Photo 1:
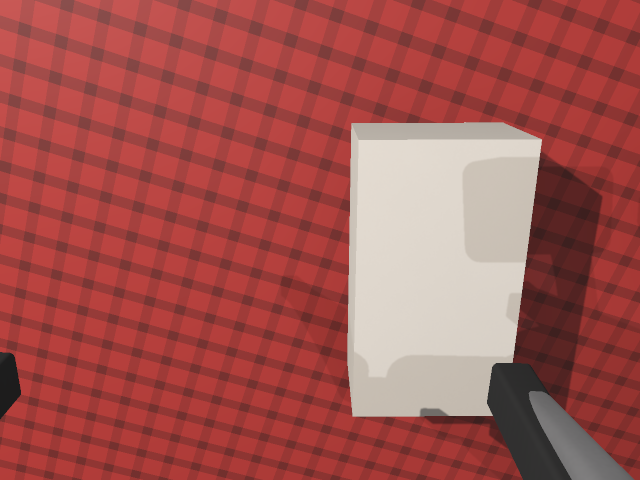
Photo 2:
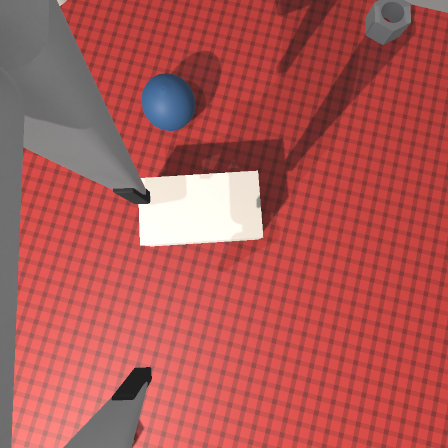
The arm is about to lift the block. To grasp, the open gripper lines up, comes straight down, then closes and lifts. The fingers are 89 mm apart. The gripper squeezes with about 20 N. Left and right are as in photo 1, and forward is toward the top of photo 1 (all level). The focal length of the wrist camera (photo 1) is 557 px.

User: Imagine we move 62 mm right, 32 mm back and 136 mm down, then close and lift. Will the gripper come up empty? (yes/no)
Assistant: no

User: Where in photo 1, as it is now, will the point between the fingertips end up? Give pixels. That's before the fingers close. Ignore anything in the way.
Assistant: (432, 264)
